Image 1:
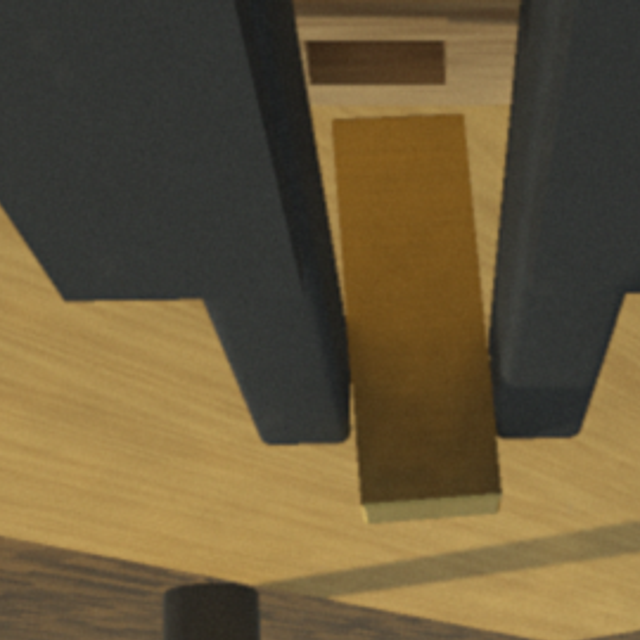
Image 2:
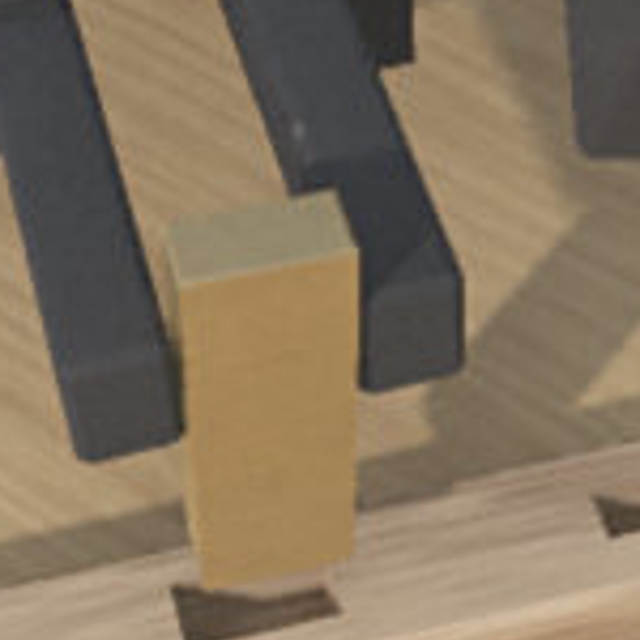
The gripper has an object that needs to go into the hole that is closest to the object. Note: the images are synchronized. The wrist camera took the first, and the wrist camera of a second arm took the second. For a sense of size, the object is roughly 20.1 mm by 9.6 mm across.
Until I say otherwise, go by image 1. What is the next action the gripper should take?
Tilt the object's back end 2° left, pivoting on its tip. Move the object 0.28 cm left. Then guide it straight in.
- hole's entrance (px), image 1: [377, 63]
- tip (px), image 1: [398, 131]
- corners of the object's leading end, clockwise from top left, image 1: [335, 118], [460, 113], [459, 143], [339, 149]
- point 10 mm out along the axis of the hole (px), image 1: [379, 120]
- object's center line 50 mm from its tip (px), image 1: [425, 436]
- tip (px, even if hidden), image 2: [271, 548]
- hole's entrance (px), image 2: [255, 598]
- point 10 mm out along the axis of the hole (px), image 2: [250, 558]
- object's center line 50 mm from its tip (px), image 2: [261, 303]
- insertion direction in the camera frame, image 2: [0.02, 0.62, 0.79]
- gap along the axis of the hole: 1.18 cm
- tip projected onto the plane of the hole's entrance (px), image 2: [276, 595]
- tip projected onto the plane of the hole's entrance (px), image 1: [395, 64]
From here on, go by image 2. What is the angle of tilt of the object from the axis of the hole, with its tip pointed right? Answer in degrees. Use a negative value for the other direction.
-2
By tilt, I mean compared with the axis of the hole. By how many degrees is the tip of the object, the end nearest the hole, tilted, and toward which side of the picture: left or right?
2° to the left
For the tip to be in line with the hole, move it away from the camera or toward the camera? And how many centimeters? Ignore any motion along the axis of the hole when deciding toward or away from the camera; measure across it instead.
toward, 0.01 cm
